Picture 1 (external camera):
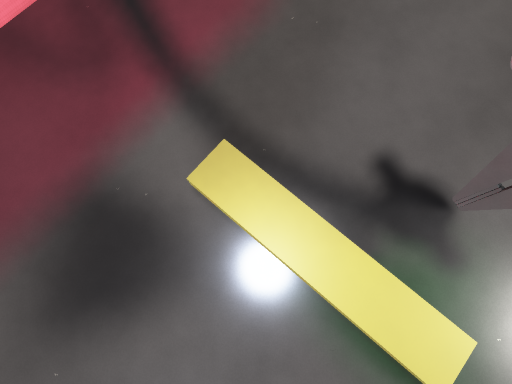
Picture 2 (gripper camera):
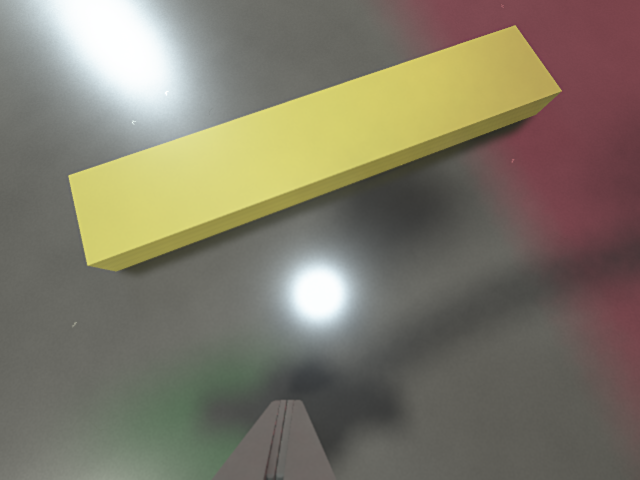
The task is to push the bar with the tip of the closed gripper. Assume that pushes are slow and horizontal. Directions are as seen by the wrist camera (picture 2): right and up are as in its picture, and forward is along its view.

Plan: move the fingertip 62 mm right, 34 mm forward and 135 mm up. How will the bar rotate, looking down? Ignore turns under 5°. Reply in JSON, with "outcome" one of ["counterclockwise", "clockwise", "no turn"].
{"outcome": "counterclockwise"}

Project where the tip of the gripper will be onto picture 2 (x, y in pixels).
[439, 49]

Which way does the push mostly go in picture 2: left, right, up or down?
up

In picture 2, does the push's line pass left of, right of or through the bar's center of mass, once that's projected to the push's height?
Right of it
